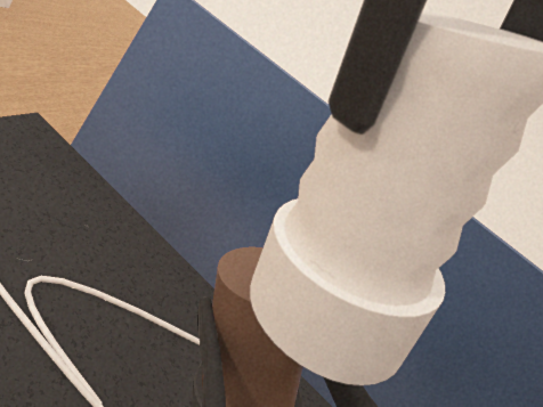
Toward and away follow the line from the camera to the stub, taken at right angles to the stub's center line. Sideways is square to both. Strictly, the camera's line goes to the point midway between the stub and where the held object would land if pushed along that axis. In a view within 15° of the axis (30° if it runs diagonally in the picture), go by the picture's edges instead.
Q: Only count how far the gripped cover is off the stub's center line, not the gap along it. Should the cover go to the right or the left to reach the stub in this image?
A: The left

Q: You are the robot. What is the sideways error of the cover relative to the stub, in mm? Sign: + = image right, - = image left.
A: +12.6 mm

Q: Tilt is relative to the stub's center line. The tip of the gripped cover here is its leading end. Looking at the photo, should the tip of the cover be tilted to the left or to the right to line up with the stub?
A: To the right.

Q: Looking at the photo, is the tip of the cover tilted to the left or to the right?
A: To the left.

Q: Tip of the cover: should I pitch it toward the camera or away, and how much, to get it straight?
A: Toward, 7°

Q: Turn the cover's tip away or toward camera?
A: toward

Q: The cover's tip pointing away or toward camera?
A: away

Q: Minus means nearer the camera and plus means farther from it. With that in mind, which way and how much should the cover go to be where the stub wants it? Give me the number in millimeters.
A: +12.9 mm

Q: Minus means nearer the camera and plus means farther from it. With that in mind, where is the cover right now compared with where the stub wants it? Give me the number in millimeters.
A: -12.9 mm
